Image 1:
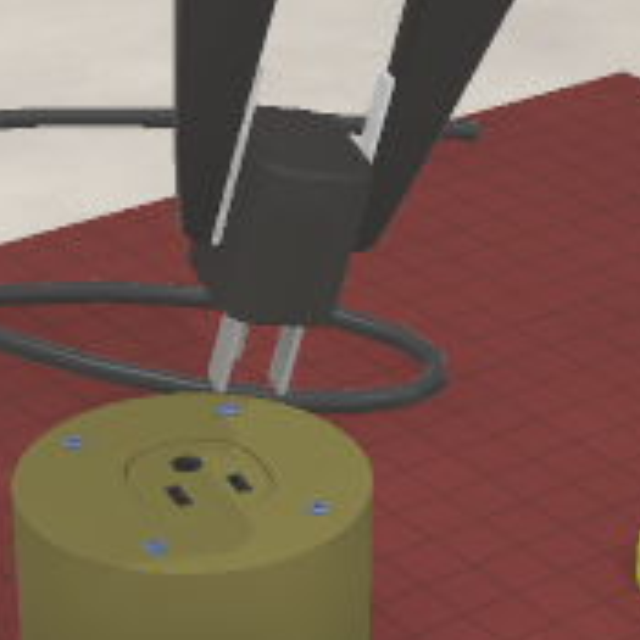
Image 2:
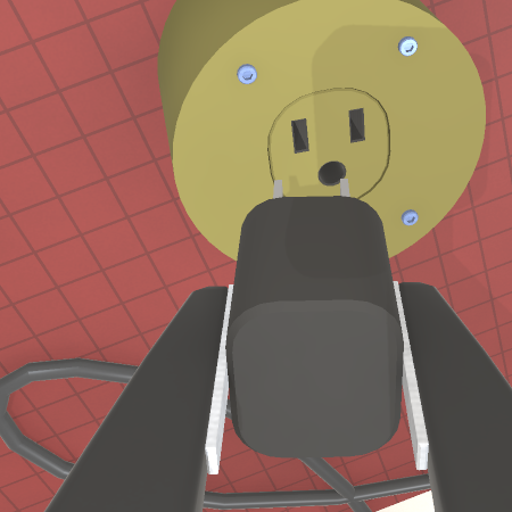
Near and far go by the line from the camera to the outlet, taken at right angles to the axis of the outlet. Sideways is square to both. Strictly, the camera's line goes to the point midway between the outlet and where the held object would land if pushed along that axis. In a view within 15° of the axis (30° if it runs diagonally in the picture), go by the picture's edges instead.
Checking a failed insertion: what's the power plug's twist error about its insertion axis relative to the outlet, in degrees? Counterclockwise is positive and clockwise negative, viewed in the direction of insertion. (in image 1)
-4°

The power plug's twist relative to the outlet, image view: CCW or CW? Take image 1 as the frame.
CW

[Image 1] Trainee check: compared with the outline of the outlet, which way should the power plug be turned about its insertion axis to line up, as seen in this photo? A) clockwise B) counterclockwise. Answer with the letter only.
B

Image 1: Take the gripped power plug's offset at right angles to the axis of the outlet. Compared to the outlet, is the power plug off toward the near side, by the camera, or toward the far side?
Toward the far side, 4.6 mm.

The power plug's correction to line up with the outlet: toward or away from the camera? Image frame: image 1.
Toward

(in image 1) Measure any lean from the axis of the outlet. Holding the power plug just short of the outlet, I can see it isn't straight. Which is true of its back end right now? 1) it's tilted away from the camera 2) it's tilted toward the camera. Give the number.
2

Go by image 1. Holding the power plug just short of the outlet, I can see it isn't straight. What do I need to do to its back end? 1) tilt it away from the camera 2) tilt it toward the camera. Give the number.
1

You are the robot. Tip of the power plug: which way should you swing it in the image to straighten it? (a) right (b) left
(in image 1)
a

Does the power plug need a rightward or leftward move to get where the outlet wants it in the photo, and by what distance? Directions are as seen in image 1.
Leftward, 8.0 mm

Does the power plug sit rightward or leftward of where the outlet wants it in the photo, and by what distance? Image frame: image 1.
Rightward, 8.0 mm
